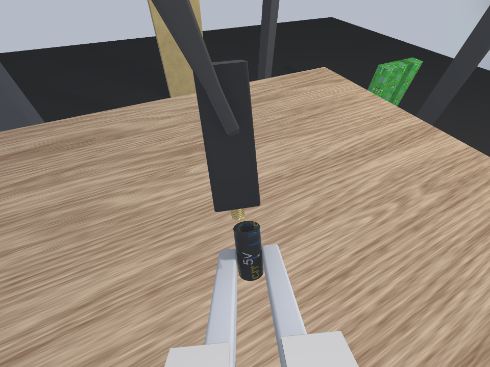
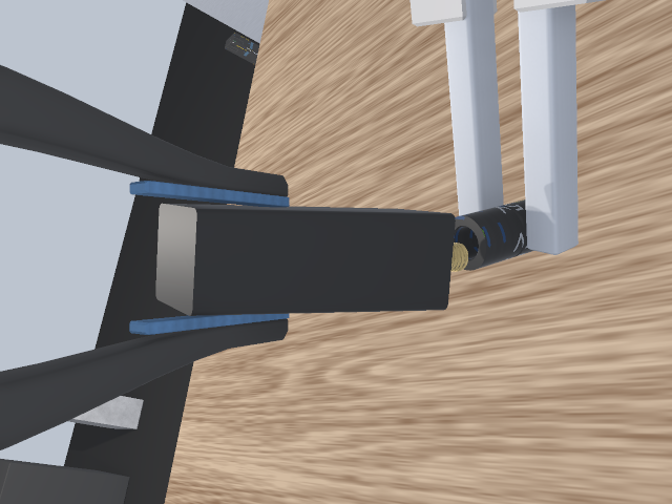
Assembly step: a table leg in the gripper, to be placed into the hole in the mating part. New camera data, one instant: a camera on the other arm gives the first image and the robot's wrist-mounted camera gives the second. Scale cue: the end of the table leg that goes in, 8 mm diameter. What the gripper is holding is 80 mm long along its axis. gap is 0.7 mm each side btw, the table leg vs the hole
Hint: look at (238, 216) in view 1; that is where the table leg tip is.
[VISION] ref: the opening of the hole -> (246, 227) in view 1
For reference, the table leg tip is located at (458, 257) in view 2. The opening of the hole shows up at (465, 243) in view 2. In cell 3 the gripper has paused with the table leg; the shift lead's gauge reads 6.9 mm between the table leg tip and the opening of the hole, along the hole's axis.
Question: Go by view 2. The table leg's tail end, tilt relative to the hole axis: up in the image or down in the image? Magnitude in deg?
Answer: Up, 11.7°

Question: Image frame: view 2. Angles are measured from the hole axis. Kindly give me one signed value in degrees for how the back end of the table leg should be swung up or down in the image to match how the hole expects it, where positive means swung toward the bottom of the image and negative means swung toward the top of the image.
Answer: +11.7°

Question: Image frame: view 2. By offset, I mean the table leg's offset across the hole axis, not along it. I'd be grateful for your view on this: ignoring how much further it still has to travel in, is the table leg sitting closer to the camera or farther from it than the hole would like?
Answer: closer

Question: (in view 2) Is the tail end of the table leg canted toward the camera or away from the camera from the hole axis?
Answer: Toward

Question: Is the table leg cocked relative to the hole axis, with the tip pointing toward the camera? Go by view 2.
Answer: No
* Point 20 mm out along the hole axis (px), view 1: (243, 196)
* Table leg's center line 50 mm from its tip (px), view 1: (228, 134)
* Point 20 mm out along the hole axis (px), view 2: (411, 258)
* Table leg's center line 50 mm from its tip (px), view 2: (303, 257)
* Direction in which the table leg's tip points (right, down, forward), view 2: [0.82, 0.00, 0.58]
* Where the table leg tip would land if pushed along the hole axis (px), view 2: (476, 251)
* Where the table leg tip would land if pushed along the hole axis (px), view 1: (239, 226)
